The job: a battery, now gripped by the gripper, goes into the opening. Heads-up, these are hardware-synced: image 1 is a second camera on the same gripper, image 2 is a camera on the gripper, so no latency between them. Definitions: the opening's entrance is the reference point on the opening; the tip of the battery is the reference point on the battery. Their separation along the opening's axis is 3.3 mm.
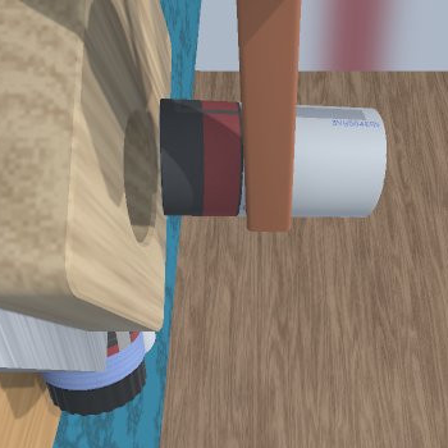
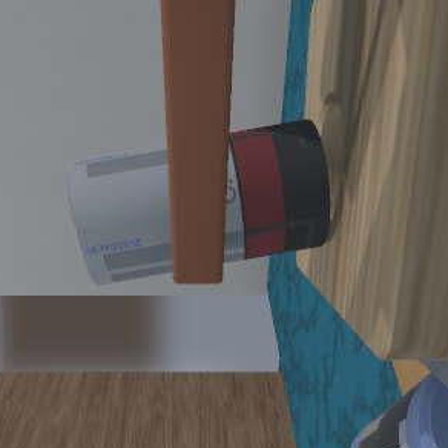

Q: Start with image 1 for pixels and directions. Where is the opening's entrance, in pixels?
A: (142, 180)
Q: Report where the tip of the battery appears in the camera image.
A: (161, 158)
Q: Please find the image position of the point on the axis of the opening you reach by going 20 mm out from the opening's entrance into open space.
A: (232, 180)
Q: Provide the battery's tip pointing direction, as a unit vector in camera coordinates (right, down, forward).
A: [-0.99, 0.02, -0.17]
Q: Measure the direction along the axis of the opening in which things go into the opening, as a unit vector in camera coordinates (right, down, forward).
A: [-1.00, 0.00, 0.00]
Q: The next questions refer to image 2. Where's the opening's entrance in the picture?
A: (325, 166)
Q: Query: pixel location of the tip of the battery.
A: (314, 184)
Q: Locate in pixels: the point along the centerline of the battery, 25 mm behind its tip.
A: (198, 205)
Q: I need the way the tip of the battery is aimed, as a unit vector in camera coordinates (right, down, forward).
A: [0.99, -0.17, -0.02]
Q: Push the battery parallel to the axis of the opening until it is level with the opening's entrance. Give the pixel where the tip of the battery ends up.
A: (330, 184)
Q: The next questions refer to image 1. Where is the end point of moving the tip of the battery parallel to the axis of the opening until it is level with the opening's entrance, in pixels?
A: (147, 158)
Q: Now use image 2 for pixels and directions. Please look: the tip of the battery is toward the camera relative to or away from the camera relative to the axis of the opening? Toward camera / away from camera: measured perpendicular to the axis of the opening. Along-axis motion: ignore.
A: toward
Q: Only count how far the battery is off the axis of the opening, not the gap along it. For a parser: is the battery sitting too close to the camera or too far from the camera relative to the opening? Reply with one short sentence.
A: It is too close to the camera.
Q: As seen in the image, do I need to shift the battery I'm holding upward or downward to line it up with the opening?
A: upward
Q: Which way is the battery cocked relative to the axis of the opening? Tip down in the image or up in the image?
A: up
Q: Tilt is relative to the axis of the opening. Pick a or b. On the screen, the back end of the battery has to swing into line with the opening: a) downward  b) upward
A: b
